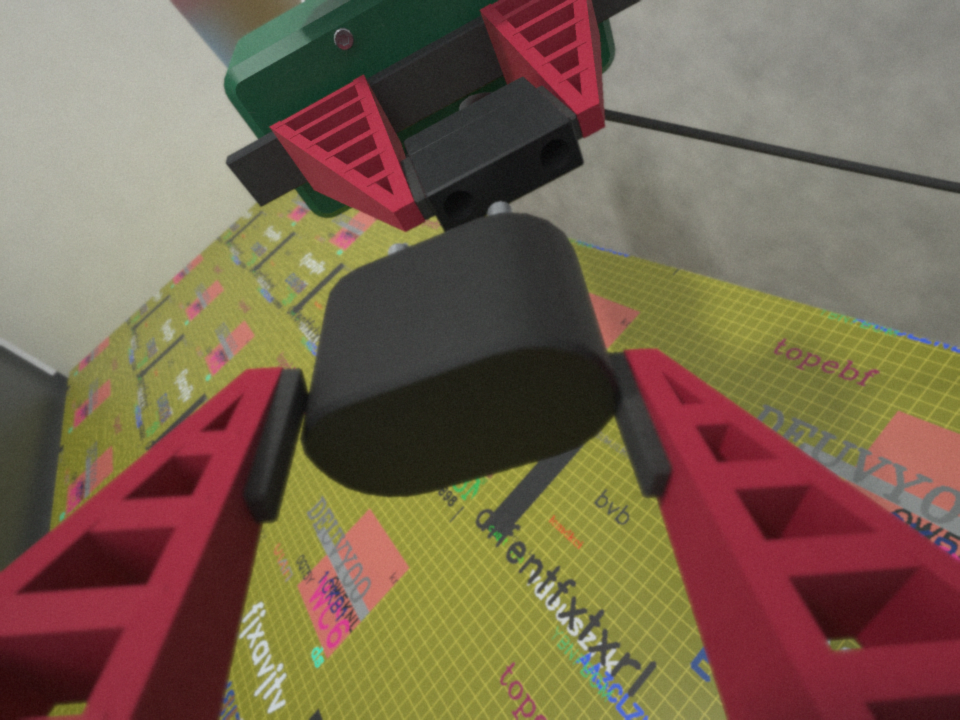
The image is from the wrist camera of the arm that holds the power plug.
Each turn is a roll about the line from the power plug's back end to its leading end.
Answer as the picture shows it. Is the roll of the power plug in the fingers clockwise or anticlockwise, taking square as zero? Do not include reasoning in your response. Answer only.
anticlockwise
